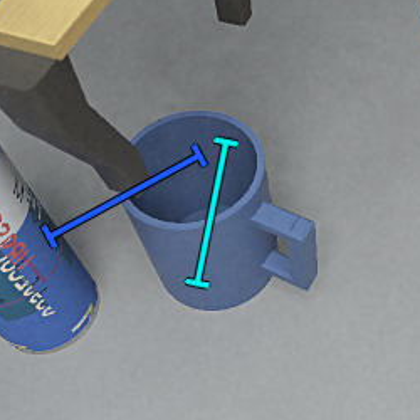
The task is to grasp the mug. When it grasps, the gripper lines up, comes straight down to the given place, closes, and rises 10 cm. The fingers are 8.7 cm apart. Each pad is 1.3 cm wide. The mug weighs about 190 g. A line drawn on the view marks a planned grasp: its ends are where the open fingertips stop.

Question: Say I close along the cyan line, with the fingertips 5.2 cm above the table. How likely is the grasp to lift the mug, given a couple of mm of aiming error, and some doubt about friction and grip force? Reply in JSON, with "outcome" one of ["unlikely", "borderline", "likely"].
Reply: {"outcome": "likely"}
